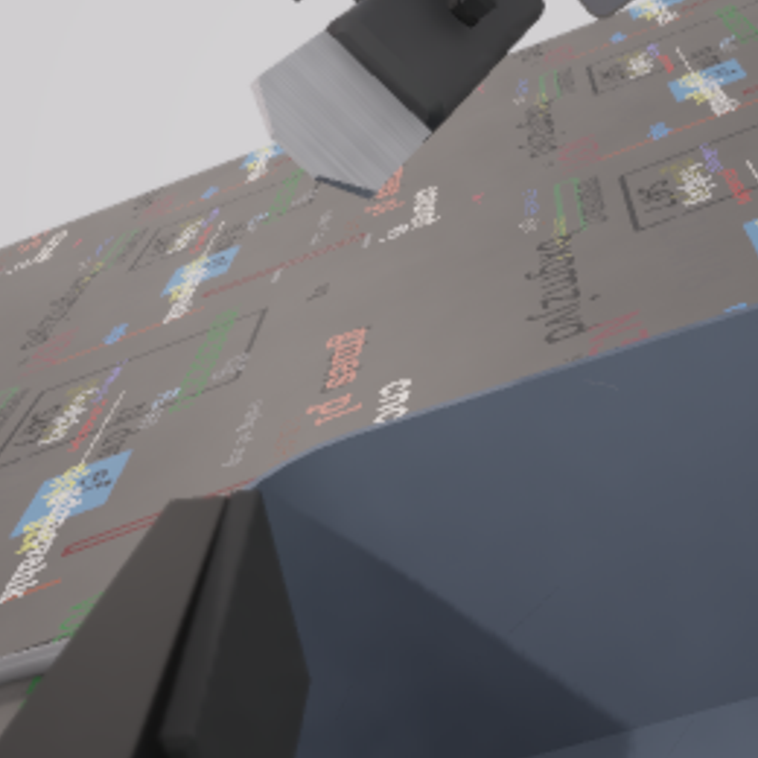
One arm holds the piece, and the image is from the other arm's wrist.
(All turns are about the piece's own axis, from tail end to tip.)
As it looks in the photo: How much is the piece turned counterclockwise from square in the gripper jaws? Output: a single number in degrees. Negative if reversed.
8
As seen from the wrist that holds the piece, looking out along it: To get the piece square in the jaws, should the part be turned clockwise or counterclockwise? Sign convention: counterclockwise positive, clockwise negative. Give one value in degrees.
8
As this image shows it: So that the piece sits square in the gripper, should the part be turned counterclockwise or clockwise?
clockwise
